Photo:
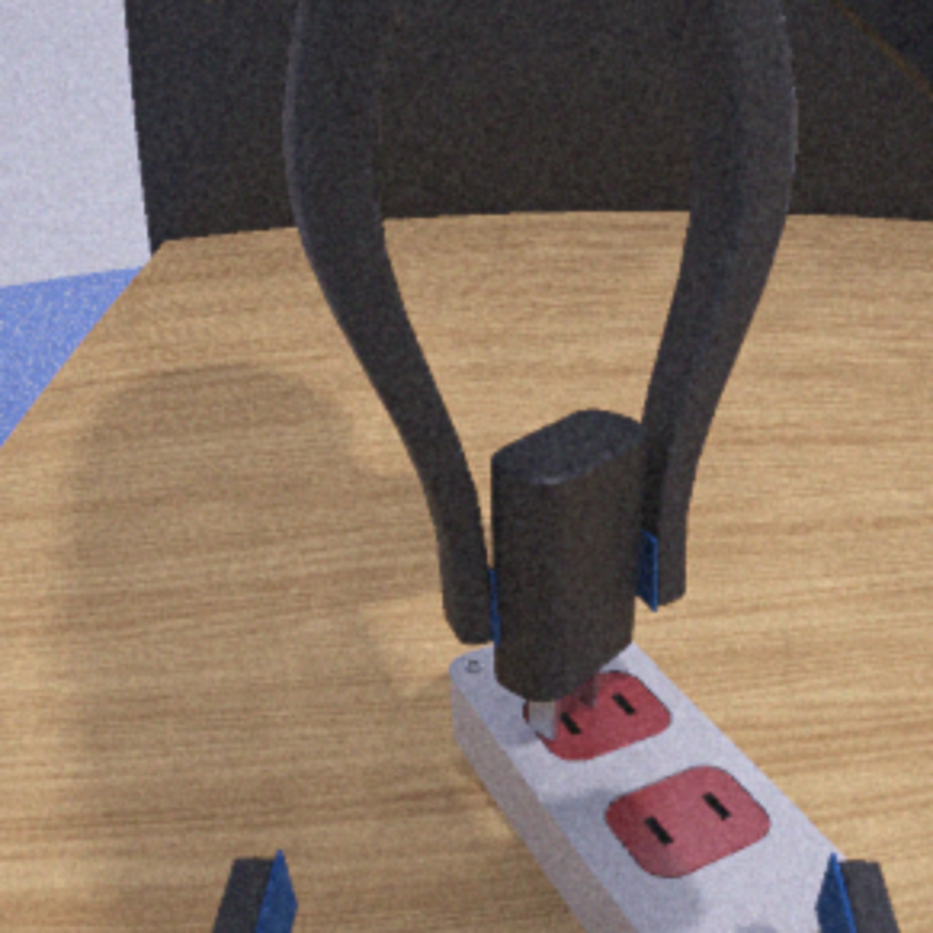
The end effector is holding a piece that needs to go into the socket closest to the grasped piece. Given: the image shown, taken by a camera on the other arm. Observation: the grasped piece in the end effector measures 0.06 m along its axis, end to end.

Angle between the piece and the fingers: 7°
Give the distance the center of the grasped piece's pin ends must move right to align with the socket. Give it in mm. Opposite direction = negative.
7
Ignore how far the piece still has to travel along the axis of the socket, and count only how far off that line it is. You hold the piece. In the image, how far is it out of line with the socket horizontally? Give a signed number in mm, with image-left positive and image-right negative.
+7 mm
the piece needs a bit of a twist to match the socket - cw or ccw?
cw
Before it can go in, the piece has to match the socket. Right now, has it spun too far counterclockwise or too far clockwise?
counterclockwise
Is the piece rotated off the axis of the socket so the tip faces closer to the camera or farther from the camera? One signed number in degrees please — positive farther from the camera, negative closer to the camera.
0
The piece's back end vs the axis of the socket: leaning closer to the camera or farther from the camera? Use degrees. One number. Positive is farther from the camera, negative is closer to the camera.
0
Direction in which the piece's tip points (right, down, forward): [-0.01, 0.83, 0.56]
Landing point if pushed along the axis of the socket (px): [563, 721]
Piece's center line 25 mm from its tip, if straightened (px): [566, 614]
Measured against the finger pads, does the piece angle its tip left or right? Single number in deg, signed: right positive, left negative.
0
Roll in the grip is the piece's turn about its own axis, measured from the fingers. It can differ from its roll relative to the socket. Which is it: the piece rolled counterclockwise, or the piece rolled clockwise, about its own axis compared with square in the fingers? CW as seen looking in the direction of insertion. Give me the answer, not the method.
Counterclockwise
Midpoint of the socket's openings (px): [597, 713]
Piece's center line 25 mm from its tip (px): [566, 614]
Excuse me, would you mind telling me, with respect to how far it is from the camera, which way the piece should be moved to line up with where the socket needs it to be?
Farther from the camera
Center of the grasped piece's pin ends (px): [563, 717]
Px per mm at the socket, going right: 5.0
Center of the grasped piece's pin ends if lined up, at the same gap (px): [597, 709]
